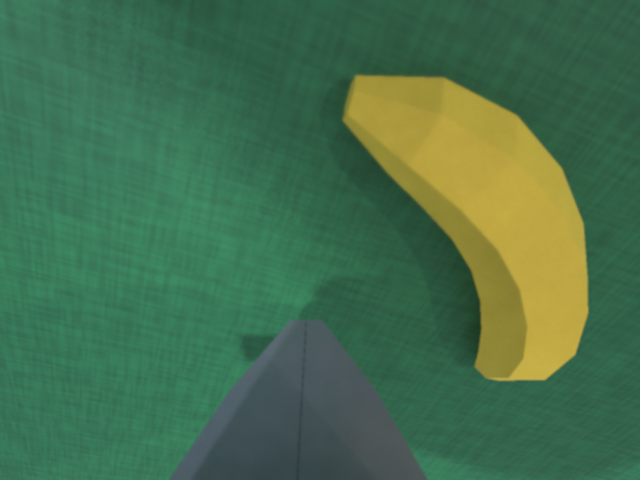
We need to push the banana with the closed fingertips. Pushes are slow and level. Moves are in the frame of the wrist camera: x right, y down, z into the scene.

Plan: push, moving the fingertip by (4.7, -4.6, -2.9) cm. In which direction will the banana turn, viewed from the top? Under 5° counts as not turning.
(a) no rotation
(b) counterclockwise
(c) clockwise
c

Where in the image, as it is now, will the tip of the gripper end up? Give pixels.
(522, 141)
